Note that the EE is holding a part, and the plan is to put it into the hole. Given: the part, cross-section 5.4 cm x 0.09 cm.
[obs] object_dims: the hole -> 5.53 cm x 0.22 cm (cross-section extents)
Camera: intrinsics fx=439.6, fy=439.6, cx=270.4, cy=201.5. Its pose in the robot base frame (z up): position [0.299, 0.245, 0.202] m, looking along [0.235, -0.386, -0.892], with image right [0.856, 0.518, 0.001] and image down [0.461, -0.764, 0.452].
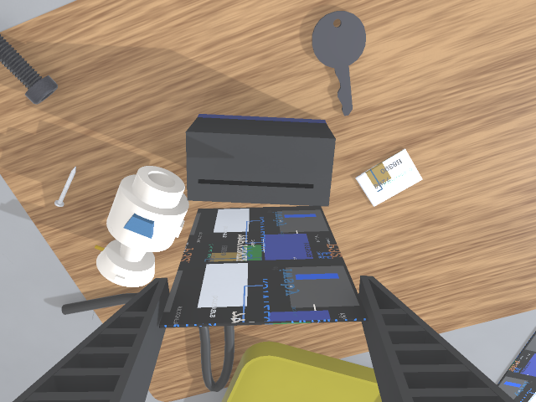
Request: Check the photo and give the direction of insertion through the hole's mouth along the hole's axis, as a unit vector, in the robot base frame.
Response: [0.04, -0.08, -1.00]
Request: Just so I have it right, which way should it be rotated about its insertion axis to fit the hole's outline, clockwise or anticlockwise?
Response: Clockwise
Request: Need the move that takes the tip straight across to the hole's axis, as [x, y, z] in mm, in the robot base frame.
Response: [-4.3, 2.9, -0.4]
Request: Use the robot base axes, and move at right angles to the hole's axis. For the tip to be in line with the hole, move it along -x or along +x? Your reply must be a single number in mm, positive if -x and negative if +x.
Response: 4.3
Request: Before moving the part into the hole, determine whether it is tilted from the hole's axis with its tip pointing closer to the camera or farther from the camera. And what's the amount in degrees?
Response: 2 deg farther
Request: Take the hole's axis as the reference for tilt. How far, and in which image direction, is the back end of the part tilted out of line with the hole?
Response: 2° to the right
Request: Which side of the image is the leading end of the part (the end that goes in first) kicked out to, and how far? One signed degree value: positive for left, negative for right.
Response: 2°
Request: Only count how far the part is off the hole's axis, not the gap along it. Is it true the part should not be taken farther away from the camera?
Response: Yes
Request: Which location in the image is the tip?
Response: (259, 207)
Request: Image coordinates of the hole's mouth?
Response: (255, 183)
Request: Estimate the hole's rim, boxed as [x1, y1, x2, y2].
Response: [198, 179, 313, 188]
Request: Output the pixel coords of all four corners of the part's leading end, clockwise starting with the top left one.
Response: (201, 208), (317, 205), (317, 207), (201, 210)
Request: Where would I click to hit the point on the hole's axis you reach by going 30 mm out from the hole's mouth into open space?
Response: (254, 207)
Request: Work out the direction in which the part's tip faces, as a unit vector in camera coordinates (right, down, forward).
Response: [-0.04, -0.33, 0.94]
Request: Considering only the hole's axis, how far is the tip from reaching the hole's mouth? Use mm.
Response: 19.0 mm
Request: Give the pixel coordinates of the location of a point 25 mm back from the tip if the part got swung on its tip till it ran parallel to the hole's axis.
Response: (258, 232)
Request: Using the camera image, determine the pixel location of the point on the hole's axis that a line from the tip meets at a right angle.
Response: (254, 198)
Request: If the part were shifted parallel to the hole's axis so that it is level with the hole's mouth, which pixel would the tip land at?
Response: (260, 193)
